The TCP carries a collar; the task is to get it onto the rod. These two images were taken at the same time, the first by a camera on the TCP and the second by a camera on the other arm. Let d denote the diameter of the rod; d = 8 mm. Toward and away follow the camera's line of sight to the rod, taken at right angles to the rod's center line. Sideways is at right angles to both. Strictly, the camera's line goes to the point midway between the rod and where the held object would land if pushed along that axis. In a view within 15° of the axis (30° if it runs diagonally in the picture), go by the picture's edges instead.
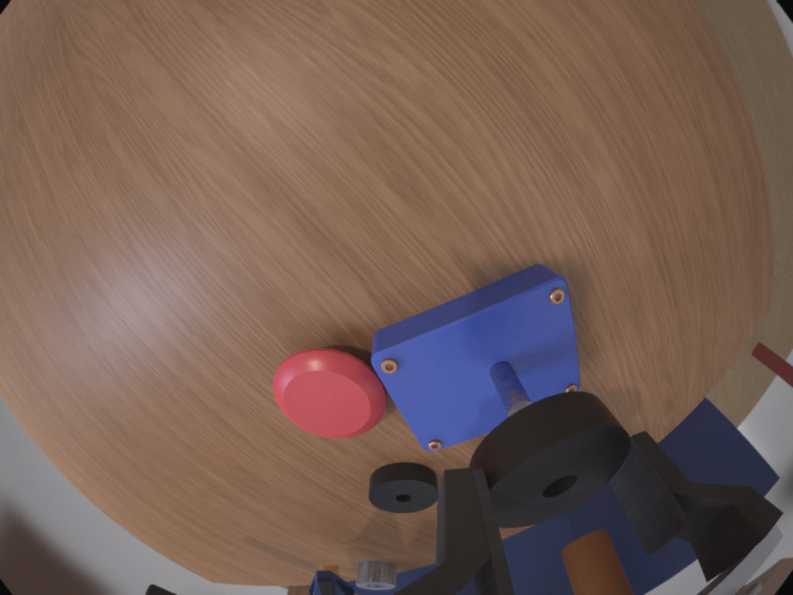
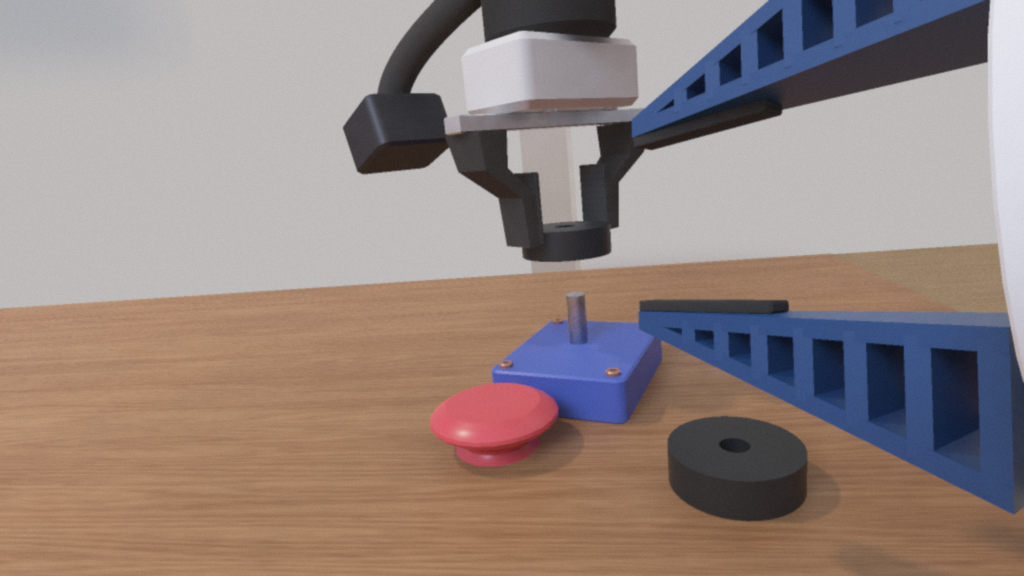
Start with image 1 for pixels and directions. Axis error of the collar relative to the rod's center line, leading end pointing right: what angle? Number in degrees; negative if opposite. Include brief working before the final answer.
Leading end at (541, 450)
10 mm back along its center line: (557, 481)
If it were straight, that would be at (556, 481)
The difference has a component of 1.1 px right
At about 4.52 px/mm, that's 1.1 / 4.52 = 0.2 mm
Its rear end leans asin(0.2 / 10) = 1° that way, so its leading end points left
So: -1
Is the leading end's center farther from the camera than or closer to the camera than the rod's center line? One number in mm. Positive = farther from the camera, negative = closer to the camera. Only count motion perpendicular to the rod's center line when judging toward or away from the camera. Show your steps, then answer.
Image 1: leading end at (541, 450), rod at (521, 411)
Image 2: leading end at (566, 254), rod at (575, 294)
Let g be the gap along the axis, d the offset away from image 1's camera, and s the offset to the right in image 1
s ≈ 0.5 mm
In image 1 it looks 11.4 mm out along the axis: 0.76 g + 0.65 d = 11.4
In image 2 it looks -2.4 mm across the axis (right is positive): 0.98 d + 0.21 s = -2.4
Solving: g = 17.2 mm, d = -2.6 mm
So: -2.6
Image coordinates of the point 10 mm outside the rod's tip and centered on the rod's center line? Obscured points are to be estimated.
(532, 435)
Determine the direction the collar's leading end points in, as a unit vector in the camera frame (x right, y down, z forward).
[-0.02, -0.36, 0.93]
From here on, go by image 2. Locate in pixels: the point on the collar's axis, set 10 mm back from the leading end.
(565, 230)
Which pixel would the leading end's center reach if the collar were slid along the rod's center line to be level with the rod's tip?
(569, 294)
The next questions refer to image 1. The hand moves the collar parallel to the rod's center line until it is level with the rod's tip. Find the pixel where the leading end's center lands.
(520, 405)
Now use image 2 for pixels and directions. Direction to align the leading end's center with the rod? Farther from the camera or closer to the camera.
Closer
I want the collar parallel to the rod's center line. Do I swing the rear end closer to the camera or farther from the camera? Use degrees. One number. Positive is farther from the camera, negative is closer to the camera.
-1
